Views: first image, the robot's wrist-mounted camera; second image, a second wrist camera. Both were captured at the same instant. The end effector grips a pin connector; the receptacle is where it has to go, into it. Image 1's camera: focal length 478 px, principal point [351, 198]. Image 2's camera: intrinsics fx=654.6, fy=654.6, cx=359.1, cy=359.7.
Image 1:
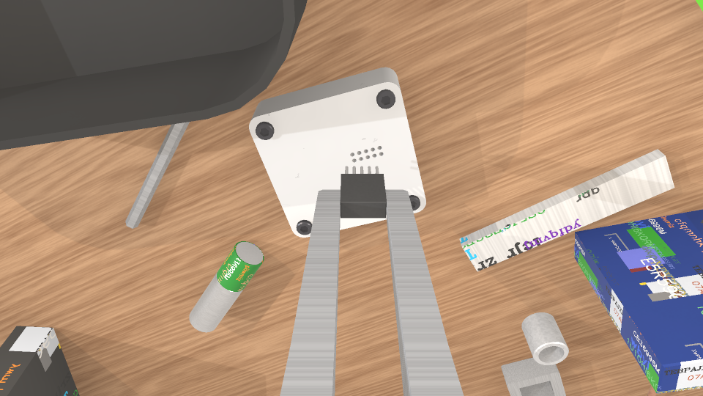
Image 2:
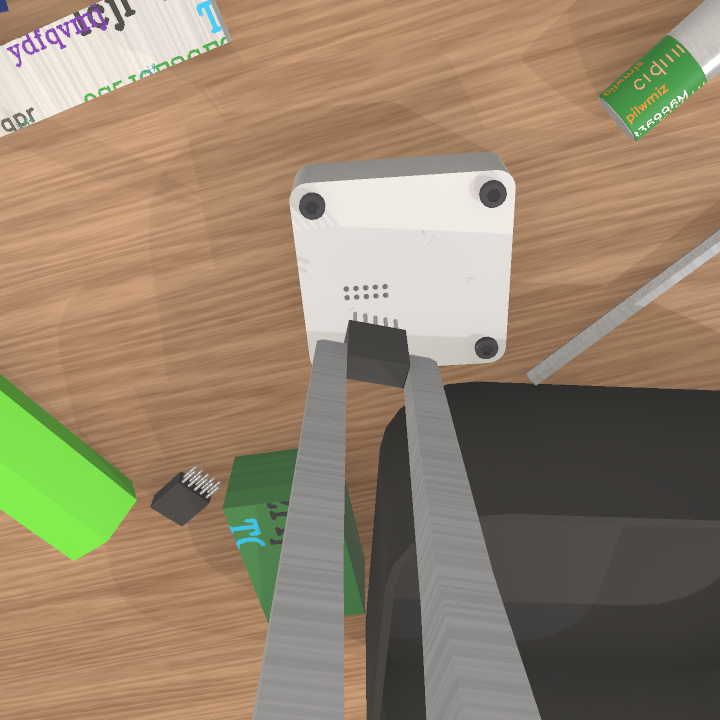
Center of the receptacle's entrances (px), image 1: [366, 154]
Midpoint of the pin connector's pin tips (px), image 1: [361, 170]
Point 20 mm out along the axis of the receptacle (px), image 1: [368, 183]
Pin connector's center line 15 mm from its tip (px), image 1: [362, 195]
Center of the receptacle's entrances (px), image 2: [366, 292]
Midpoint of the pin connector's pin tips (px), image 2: [374, 321]
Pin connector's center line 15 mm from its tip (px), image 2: [375, 353]
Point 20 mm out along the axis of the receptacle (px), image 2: [366, 330]
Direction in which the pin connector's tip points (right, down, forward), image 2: [0.00, -0.53, 0.85]
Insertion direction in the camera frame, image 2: [0.00, -0.54, 0.84]
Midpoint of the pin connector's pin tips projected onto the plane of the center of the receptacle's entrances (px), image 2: [373, 296]
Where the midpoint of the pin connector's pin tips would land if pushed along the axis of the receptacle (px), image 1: [361, 152]
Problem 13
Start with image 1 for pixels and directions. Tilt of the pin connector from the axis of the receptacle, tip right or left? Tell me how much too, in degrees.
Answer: 0°
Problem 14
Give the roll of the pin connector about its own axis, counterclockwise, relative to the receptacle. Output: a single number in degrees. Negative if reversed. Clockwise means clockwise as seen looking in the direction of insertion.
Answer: -16
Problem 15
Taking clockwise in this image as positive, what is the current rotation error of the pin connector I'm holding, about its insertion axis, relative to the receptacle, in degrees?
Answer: +16°
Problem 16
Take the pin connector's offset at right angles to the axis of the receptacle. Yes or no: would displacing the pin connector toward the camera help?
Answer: No
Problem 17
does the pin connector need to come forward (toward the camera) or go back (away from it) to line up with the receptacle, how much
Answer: back, 1 mm
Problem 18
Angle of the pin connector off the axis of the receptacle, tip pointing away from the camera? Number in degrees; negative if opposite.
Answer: -1
